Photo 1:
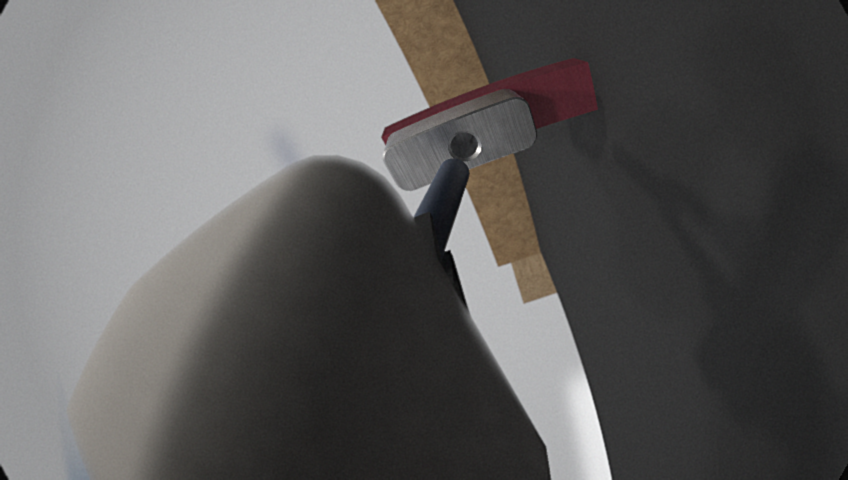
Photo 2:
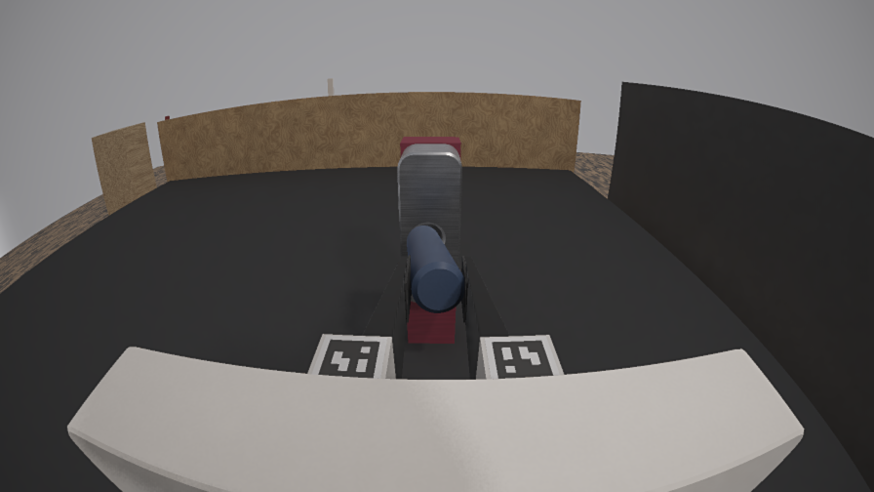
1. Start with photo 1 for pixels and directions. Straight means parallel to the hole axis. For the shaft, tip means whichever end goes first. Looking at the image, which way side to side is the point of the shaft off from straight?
Right

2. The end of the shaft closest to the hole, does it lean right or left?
It leans right.

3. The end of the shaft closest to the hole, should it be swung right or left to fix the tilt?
It should be swung left.

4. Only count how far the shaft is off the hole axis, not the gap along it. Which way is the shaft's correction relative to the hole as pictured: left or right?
Right

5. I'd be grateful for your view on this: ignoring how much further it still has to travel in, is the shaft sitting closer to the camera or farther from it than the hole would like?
farther
